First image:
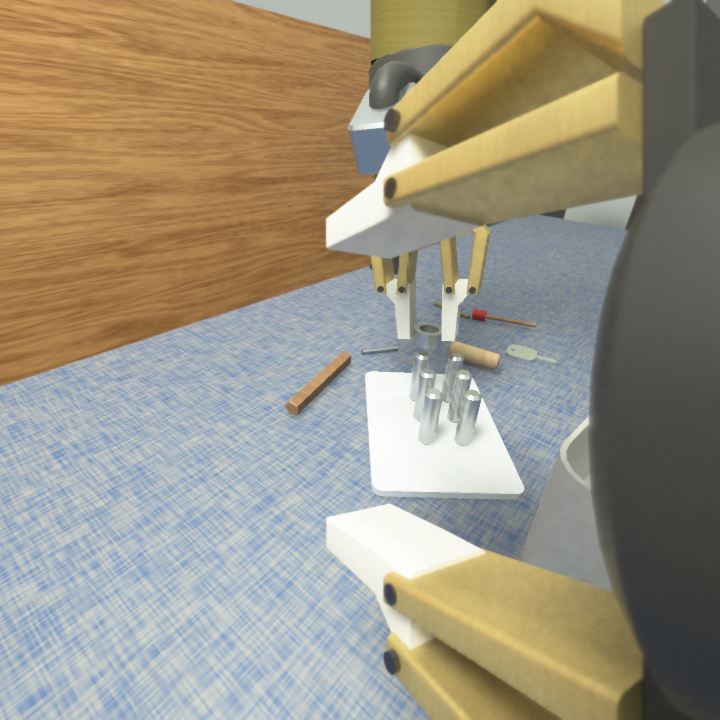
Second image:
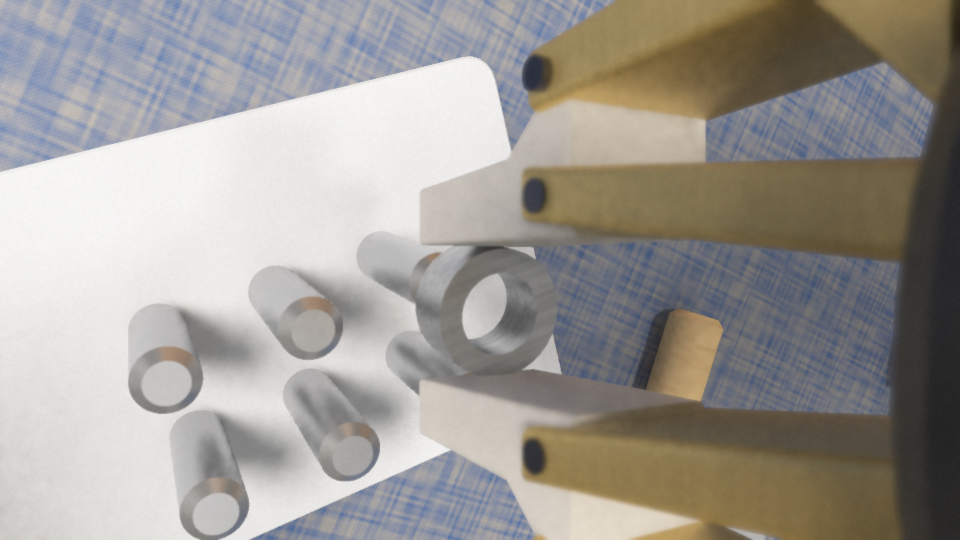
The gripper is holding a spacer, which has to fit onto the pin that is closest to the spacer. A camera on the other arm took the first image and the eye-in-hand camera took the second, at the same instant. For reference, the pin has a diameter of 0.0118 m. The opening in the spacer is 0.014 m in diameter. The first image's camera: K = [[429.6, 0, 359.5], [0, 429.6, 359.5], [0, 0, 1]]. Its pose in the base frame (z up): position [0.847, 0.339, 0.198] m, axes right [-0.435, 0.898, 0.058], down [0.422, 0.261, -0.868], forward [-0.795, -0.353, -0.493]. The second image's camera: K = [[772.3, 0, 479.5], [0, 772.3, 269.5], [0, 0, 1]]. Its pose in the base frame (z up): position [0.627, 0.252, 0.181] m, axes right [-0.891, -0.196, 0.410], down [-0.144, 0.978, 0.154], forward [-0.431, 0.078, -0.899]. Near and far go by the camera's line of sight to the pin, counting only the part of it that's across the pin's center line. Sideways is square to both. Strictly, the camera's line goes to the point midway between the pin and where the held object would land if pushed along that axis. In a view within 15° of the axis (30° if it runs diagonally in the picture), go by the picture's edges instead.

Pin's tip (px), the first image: [422, 353]
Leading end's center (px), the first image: [427, 342]
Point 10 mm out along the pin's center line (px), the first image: [424, 341]
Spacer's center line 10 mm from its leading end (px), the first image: [428, 330]
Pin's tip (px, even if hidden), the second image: [442, 284]
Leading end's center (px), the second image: [472, 301]
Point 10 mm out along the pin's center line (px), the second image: [462, 294]
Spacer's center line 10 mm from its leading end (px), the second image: [496, 312]
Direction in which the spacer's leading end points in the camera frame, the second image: [-0.42, -0.15, 0.90]
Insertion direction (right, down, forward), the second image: [-0.41, -0.15, 0.90]
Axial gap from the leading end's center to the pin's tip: 8 mm
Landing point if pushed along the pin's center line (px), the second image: [455, 293]
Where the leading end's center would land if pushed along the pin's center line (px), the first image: [425, 352]

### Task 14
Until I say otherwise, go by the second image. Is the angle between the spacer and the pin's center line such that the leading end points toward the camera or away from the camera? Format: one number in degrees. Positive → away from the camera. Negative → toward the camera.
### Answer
0

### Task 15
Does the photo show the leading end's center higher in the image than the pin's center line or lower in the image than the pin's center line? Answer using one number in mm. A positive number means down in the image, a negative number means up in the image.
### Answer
0

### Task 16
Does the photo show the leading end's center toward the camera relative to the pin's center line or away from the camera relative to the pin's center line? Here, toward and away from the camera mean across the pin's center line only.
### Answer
Away

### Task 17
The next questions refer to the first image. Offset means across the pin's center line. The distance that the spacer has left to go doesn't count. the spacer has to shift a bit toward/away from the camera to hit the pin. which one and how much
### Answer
toward, 3 mm

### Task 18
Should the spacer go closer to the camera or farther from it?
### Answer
Closer

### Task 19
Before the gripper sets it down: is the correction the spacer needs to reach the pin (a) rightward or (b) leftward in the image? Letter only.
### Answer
b
